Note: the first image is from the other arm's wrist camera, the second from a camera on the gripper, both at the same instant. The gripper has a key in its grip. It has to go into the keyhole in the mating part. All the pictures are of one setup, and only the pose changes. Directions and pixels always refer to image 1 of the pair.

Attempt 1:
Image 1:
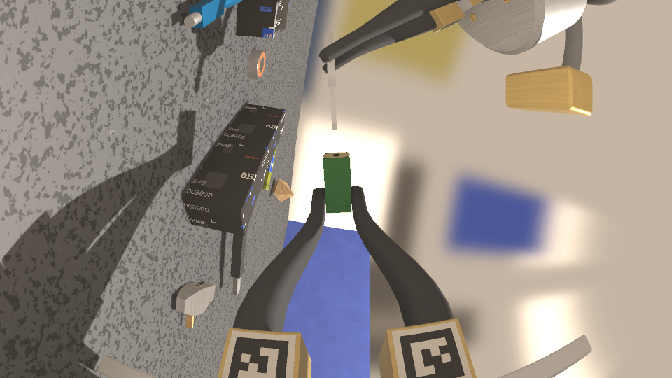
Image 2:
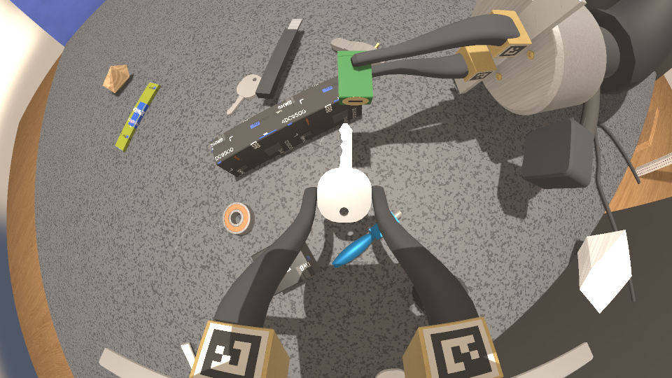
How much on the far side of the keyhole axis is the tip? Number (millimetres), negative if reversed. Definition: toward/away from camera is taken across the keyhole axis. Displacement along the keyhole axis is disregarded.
+4.9
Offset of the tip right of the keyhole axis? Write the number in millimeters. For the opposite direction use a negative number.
-0.3
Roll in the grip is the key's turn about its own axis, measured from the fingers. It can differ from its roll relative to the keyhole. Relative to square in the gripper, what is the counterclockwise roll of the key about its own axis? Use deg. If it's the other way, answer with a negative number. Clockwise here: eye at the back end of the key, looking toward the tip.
0
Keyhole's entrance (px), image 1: (336, 155)
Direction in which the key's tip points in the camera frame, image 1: [0.05, 0.96, 0.27]

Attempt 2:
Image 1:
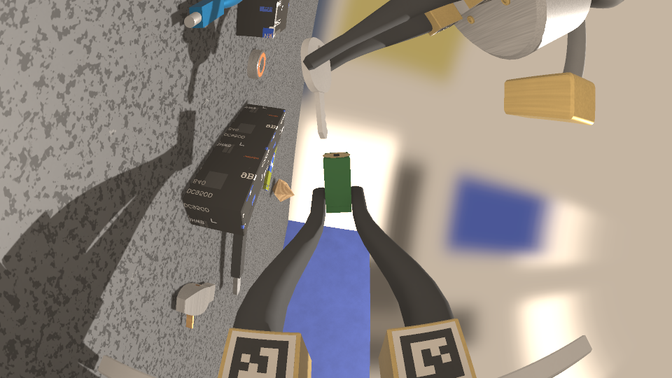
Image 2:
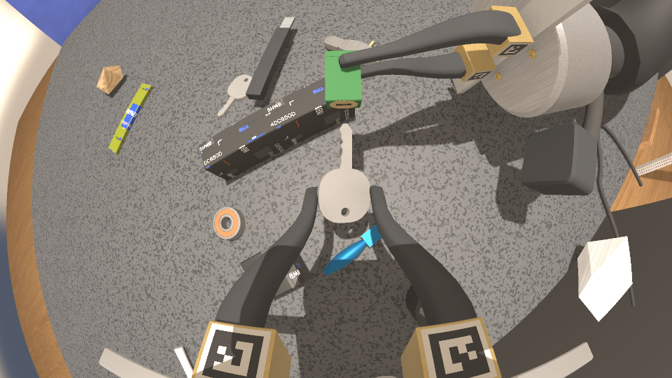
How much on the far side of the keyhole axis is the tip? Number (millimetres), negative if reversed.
-0.2
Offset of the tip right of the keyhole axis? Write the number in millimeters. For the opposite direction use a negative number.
-5.2
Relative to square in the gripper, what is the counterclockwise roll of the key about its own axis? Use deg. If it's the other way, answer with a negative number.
-20
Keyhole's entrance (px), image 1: (336, 155)
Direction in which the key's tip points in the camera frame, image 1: [0.08, 0.96, 0.28]
